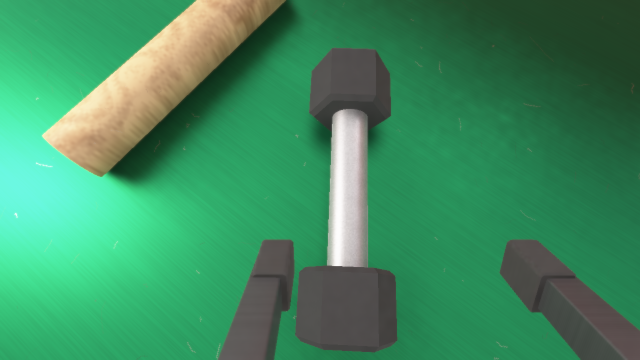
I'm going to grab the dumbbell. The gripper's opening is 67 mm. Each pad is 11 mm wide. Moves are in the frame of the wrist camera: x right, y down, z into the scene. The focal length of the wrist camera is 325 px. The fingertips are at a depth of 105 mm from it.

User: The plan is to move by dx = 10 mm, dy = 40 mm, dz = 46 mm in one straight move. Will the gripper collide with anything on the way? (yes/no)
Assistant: no

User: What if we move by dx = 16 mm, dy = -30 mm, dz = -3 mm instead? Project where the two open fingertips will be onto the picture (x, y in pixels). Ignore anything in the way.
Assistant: (344, 162) and (558, 162)

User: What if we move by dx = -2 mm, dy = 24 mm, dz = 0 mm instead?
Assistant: (286, 330) and (494, 330)

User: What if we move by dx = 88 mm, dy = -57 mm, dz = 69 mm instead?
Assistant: (468, 120) and (594, 120)
